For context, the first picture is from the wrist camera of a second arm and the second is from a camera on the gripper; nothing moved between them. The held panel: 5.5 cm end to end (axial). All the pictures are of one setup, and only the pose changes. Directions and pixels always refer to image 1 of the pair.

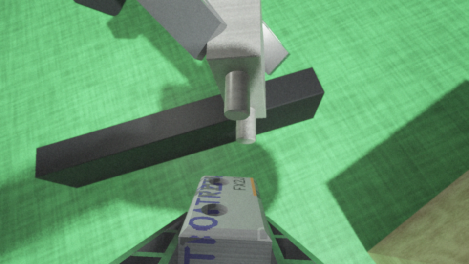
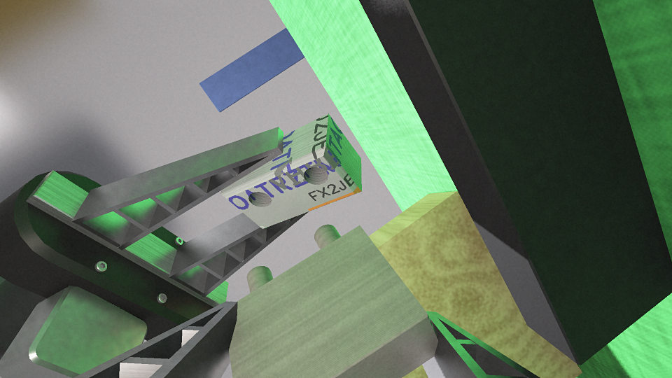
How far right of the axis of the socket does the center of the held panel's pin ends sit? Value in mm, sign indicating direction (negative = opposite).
8.5
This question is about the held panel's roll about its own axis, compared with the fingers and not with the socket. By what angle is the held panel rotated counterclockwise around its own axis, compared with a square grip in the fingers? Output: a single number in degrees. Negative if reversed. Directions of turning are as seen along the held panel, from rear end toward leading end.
27
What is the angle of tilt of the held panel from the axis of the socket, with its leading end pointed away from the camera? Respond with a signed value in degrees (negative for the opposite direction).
-28
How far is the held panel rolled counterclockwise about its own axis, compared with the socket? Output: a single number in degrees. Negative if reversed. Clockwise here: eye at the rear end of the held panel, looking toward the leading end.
-10
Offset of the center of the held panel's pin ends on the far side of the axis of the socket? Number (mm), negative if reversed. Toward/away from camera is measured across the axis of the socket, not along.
0.3
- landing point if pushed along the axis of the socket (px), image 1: [238, 194]
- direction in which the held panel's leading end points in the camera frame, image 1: [-0.02, 0.94, -0.34]

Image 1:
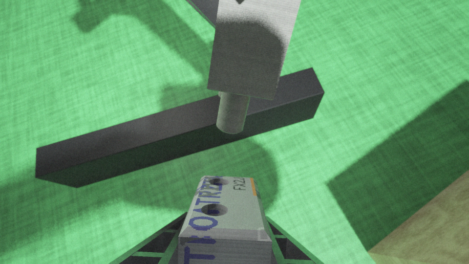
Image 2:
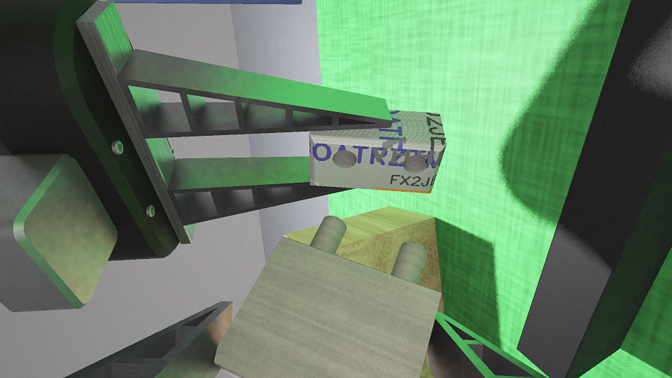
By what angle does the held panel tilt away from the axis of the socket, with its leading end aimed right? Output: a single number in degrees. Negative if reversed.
-7
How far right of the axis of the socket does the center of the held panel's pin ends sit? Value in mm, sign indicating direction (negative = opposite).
2.9
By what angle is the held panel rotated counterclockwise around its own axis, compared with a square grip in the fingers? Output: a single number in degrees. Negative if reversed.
6
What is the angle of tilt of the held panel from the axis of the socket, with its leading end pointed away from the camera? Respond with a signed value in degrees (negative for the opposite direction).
19
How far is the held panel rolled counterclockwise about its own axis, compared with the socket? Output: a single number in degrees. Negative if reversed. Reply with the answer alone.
4
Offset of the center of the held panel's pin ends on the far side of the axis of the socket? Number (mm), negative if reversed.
-2.4
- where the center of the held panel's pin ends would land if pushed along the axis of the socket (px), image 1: [224, 196]
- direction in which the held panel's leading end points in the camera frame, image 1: [-0.18, 0.87, 0.46]

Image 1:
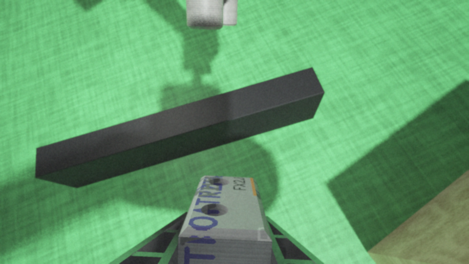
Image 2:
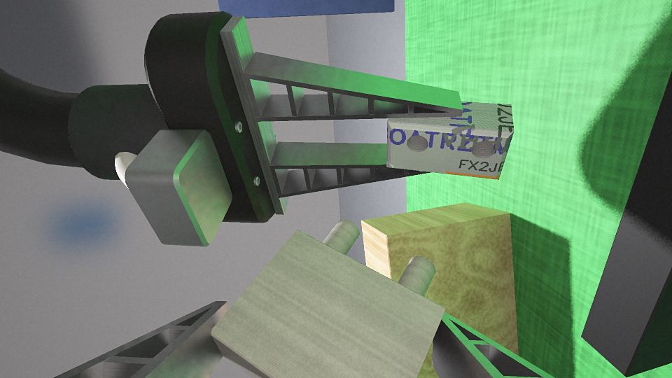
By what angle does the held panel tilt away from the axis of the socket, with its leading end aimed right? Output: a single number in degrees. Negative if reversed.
2
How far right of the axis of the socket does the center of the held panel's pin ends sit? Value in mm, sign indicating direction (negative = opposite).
-2.9
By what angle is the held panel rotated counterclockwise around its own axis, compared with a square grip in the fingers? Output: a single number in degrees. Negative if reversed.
0
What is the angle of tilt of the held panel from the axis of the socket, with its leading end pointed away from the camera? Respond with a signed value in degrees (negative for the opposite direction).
16
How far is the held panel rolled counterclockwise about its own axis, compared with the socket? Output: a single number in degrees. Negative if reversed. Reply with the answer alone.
-7
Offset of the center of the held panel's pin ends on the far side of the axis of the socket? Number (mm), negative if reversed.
-18.3
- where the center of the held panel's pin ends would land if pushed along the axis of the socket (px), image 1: [208, 215]
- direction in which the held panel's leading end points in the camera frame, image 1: [-0.03, 0.91, 0.42]

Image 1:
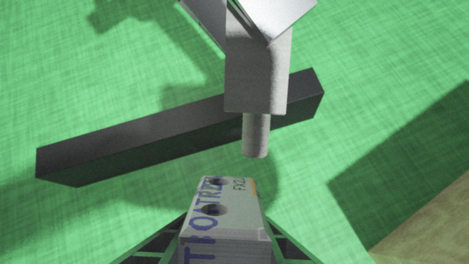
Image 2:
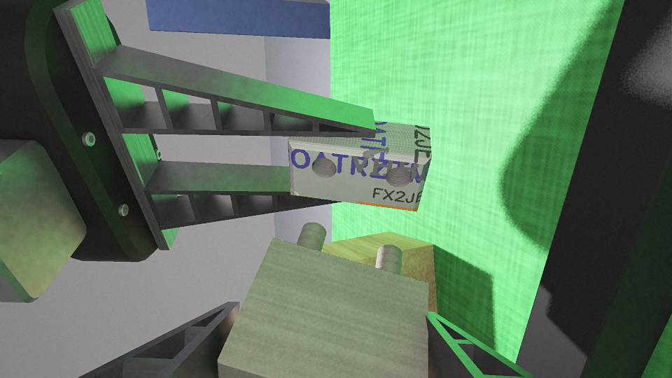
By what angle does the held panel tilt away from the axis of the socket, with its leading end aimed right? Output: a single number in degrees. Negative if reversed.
1
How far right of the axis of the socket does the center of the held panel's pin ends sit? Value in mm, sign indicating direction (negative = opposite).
14.7
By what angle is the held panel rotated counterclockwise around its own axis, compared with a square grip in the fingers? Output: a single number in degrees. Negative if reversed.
-9
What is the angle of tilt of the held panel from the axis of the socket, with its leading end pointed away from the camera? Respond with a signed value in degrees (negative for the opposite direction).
3
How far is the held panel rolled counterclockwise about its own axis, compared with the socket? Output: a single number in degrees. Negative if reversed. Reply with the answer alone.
-9
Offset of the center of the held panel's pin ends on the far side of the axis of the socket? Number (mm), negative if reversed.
0.7
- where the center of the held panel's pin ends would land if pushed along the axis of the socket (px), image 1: [253, 195]
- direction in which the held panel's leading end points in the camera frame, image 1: [-0.04, 0.98, 0.20]

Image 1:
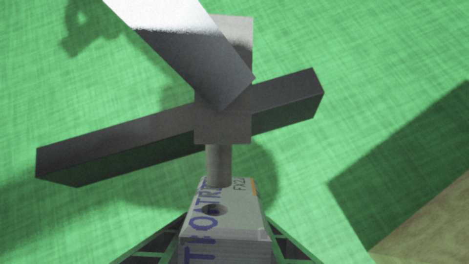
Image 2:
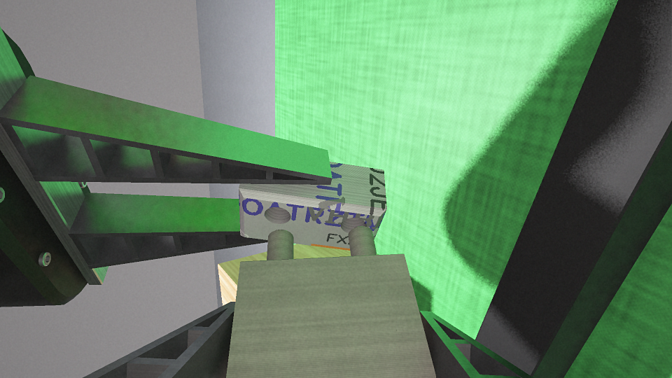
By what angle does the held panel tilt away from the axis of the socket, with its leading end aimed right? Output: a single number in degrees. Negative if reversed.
2
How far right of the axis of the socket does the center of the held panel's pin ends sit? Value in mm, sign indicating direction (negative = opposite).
-0.5
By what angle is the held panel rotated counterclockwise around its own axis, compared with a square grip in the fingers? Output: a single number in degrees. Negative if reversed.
0
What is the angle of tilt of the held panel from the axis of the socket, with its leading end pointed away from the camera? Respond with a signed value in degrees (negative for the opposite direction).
-7
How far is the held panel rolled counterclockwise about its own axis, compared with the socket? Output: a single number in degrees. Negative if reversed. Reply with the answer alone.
7
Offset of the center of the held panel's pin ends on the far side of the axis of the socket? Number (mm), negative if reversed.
2.2
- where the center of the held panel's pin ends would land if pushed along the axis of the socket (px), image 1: [216, 191]
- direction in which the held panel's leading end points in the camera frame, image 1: [-0.01, 1.00, 0.03]
